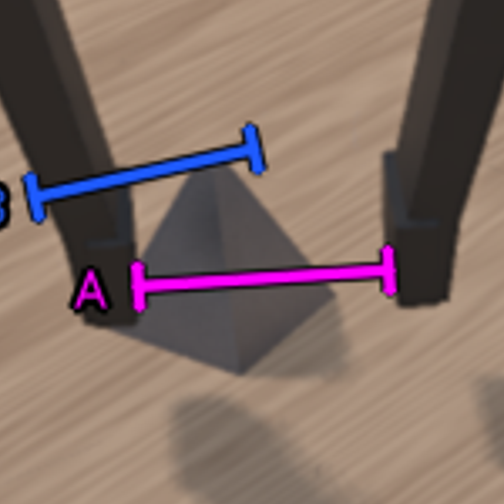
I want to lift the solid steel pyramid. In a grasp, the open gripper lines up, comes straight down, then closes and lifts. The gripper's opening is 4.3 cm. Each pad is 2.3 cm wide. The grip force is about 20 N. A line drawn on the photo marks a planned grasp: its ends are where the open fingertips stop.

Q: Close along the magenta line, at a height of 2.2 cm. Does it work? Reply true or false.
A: false
